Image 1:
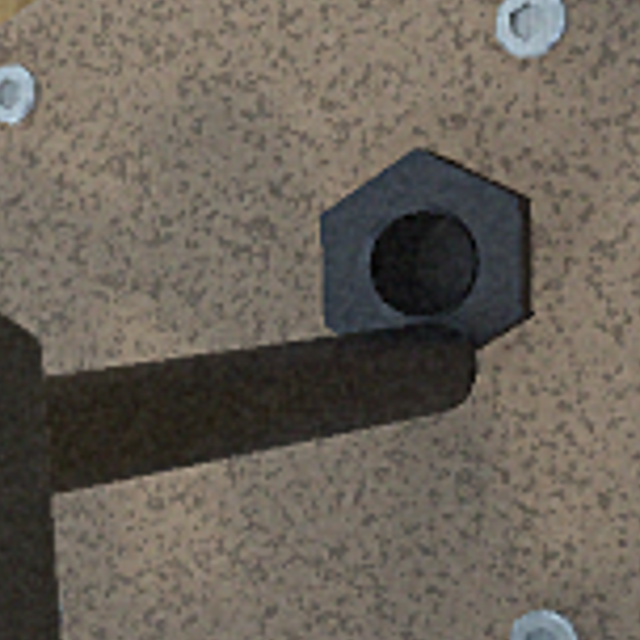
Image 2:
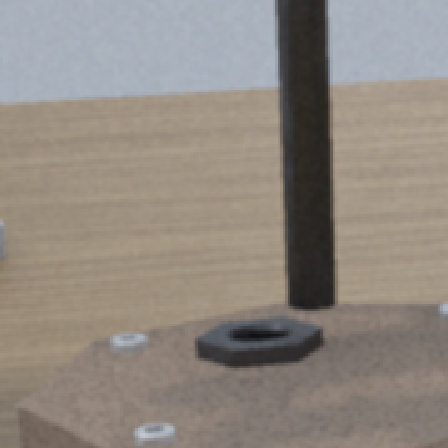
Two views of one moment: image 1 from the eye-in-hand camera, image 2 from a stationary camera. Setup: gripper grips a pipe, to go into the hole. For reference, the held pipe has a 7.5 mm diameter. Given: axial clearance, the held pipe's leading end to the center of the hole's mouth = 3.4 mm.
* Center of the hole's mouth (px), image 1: (417, 264)
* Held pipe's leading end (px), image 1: (432, 368)
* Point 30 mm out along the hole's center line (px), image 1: (261, 269)
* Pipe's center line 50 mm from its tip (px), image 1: (68, 432)
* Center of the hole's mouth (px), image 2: (259, 332)
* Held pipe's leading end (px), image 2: (312, 302)
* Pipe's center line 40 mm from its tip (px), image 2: (303, 46)
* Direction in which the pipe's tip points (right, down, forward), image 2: [-0.04, 0.92, 0.39]
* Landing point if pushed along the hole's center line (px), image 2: (313, 323)
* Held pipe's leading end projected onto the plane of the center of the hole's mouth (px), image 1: (447, 365)

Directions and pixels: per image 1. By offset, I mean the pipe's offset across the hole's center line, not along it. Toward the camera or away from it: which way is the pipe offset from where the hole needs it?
Toward

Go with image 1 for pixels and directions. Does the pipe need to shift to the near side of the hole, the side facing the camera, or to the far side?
far

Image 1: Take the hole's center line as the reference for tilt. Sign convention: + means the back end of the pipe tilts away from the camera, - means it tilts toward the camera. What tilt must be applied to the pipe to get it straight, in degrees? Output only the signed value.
-6

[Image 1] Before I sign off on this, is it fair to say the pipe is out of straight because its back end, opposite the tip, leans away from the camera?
Yes

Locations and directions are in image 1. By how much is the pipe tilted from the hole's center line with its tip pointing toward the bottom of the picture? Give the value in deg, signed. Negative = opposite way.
-1

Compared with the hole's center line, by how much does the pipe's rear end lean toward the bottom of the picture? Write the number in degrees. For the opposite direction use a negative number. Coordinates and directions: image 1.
+1
